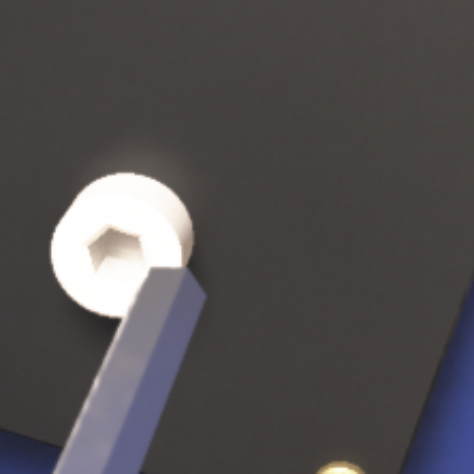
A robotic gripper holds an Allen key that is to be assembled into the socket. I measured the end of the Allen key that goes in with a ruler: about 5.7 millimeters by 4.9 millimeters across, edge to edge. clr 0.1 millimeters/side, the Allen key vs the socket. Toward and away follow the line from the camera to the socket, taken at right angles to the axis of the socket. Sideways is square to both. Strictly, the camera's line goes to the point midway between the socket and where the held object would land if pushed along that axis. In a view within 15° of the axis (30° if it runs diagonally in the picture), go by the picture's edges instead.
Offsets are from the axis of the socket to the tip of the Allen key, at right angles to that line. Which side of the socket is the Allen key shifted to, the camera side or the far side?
The camera side, 14 mm.
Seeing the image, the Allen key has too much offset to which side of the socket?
The right
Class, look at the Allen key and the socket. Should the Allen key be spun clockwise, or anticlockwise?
clockwise
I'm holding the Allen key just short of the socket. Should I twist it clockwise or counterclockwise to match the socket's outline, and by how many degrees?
Clockwise, 18 degrees.
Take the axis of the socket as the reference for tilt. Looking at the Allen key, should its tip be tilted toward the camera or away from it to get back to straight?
away
